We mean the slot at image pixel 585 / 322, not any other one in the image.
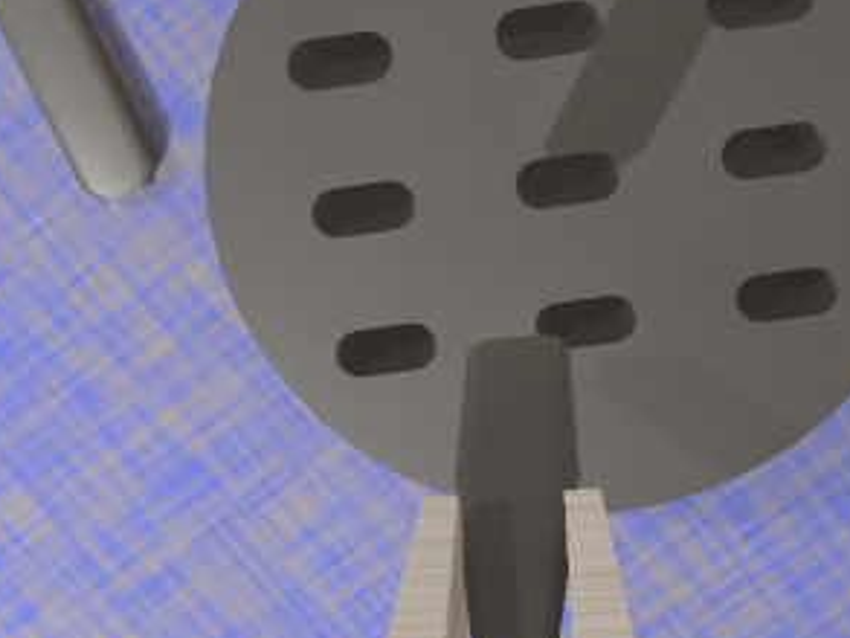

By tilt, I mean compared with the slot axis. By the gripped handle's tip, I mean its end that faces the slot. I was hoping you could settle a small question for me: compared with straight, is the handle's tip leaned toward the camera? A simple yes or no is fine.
Yes

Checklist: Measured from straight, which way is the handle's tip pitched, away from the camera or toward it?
The tip is pitched 4° toward the camera.

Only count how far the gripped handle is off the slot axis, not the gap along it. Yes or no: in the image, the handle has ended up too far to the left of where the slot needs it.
Yes

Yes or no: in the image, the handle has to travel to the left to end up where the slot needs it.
No

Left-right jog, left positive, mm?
-12.2 mm

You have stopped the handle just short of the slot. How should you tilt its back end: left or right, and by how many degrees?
Right, 5°

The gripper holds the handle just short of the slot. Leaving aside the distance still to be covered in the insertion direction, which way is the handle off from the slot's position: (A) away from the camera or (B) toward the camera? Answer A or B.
B
